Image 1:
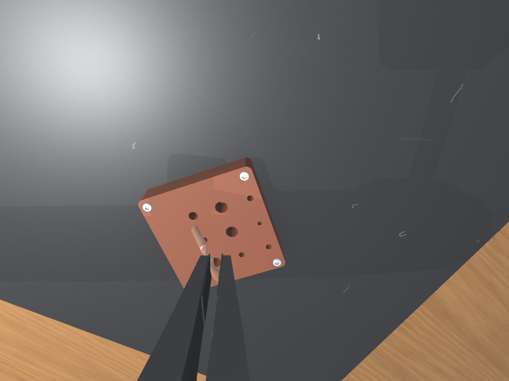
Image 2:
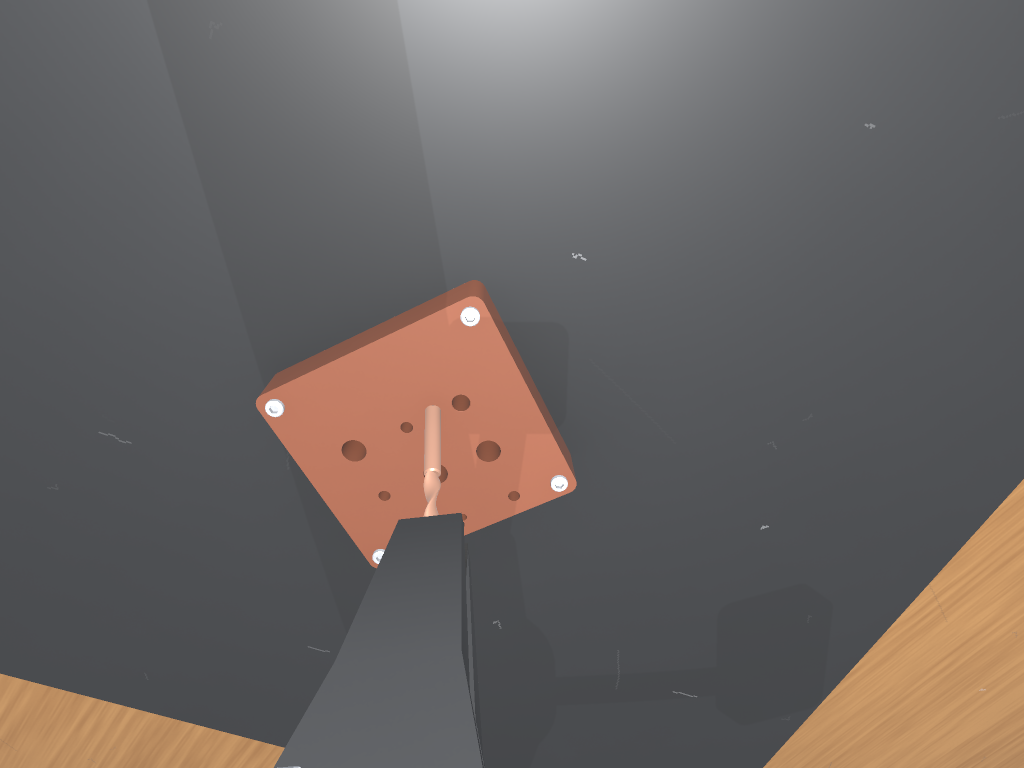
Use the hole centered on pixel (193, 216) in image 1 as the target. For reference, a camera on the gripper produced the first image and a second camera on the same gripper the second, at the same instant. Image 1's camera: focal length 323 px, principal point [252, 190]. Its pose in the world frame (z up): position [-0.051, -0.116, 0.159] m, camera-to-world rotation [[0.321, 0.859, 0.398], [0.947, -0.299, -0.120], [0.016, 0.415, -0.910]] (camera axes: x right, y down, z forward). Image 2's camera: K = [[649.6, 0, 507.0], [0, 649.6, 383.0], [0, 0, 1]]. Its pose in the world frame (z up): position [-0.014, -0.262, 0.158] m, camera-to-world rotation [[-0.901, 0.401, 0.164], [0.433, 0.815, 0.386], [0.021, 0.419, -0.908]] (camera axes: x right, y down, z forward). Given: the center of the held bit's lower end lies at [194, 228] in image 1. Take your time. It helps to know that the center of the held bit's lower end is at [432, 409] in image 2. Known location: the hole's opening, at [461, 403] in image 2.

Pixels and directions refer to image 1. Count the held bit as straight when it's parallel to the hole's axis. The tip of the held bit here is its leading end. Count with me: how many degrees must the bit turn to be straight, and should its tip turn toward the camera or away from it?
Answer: 8 degrees, toward the camera.
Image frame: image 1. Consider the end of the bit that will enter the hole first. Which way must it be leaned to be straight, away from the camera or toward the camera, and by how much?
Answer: Toward the camera, 8°
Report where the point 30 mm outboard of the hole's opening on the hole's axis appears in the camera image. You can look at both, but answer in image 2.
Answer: [456, 451]
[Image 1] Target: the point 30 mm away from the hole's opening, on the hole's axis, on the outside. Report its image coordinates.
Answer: [185, 241]
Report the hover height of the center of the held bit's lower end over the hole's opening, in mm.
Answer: 0.9 mm
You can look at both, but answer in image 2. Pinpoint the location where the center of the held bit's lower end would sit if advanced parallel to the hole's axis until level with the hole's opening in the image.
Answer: [433, 408]
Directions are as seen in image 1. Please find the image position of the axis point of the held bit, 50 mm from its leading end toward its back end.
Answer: [216, 273]
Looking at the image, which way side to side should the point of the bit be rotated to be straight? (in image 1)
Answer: Right
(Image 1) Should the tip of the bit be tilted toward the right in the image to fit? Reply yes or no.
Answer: yes
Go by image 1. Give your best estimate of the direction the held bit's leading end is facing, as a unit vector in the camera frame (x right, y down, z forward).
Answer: [-0.38, -0.37, 0.85]
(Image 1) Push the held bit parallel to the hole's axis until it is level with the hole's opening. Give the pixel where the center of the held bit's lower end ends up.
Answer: [195, 227]
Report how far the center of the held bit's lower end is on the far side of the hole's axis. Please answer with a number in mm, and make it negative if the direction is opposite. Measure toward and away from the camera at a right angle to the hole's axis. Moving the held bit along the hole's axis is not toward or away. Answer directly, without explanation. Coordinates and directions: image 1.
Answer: 8.4
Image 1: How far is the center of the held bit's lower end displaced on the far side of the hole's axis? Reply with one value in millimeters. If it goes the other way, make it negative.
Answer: 8.4
